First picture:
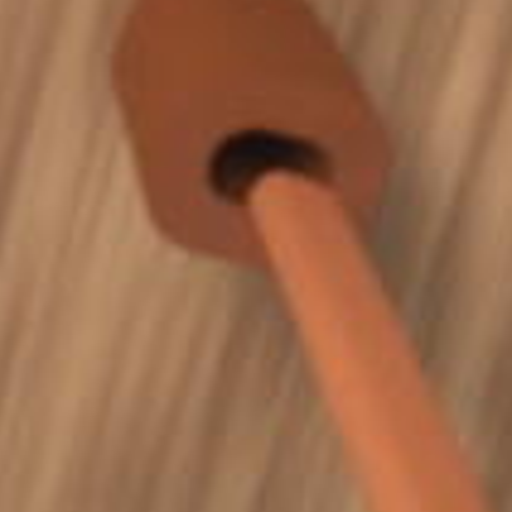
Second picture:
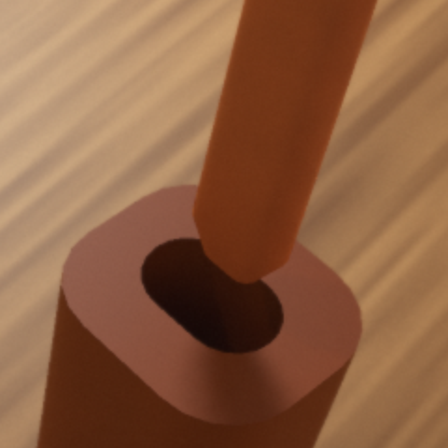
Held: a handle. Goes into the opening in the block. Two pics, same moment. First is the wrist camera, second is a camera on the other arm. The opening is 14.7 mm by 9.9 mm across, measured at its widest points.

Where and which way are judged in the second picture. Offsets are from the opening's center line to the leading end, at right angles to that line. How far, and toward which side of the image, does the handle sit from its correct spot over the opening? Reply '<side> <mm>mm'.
right 1.0mm

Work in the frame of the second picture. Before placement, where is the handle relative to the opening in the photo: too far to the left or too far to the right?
It's too far to the right.
